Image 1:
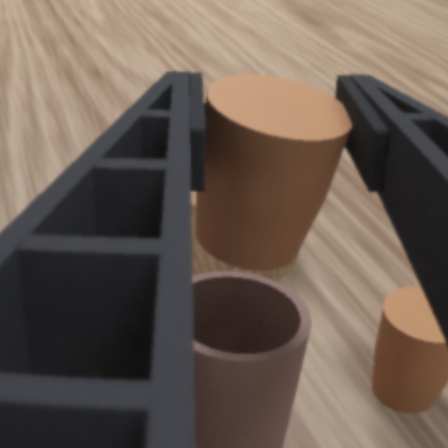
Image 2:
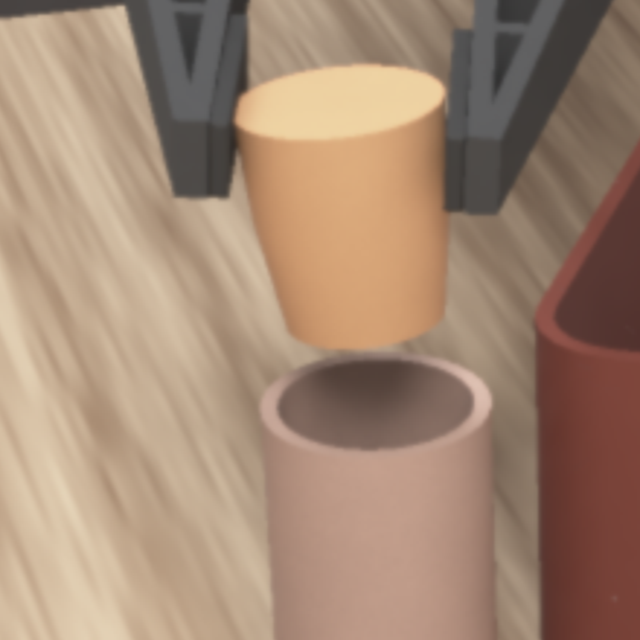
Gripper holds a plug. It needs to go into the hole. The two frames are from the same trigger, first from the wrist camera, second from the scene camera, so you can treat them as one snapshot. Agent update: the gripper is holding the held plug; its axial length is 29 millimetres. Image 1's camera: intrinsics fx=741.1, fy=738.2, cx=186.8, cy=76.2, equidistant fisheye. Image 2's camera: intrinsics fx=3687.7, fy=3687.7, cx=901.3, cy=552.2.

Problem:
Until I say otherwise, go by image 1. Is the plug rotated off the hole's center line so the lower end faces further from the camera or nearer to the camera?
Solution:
further
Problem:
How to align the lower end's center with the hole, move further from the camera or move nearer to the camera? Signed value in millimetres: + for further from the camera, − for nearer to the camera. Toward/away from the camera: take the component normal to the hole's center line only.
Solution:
-4.4
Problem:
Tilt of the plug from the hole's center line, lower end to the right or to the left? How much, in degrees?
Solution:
left, 5°
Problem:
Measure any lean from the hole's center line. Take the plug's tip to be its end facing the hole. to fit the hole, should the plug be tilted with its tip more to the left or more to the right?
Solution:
right
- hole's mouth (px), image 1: (236, 312)
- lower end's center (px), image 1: (247, 238)
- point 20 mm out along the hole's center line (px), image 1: (249, 226)
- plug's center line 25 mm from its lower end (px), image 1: (275, 123)
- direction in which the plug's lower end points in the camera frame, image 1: [-0.17, 0.91, 0.38]
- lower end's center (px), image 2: (366, 317)
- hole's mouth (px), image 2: (376, 403)
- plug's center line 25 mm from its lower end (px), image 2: (341, 130)
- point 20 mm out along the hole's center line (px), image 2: (370, 263)
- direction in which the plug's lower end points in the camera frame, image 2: [0.05, 0.89, 0.45]
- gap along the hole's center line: 14.7 mm
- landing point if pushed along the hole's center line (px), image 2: (370, 419)
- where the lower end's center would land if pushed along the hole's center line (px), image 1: (238, 299)
